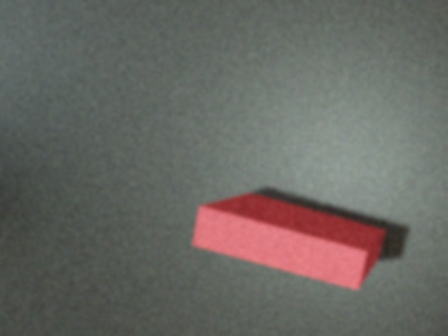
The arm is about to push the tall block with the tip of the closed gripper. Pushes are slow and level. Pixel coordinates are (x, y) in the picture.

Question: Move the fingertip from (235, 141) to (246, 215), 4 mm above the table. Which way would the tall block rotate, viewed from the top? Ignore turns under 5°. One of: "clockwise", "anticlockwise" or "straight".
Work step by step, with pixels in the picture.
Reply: In the picture, it goes mostly down.
The center of mass is at (298, 236). Projected to the push's height, it's at (312, 228).
The push's line passes left of the center of mass.
Pushing down, left of the center of mass, turns it counterclockwise.
Answer: anticlockwise
